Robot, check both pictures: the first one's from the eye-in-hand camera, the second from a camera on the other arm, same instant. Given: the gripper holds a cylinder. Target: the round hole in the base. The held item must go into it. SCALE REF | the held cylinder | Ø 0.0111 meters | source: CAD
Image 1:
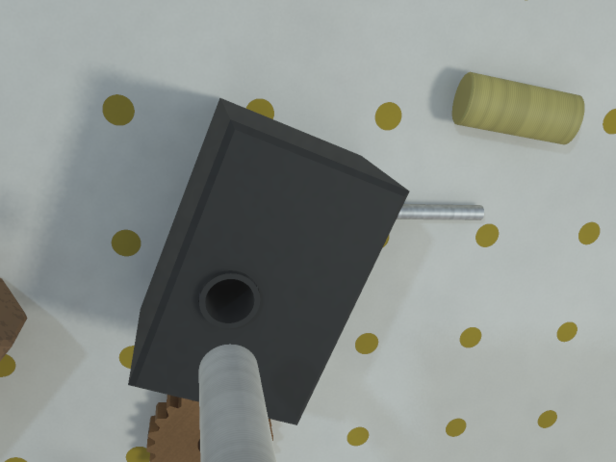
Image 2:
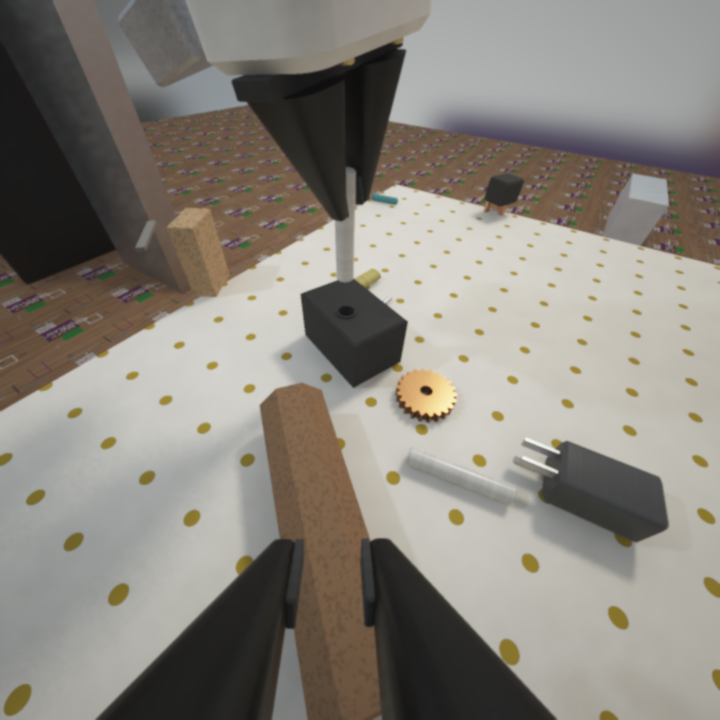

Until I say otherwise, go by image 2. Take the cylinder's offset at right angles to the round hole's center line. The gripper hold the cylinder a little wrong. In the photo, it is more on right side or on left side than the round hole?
Left side

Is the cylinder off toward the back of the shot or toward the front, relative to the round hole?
Toward the front

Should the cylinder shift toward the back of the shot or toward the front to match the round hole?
Toward the back

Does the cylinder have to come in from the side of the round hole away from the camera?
No
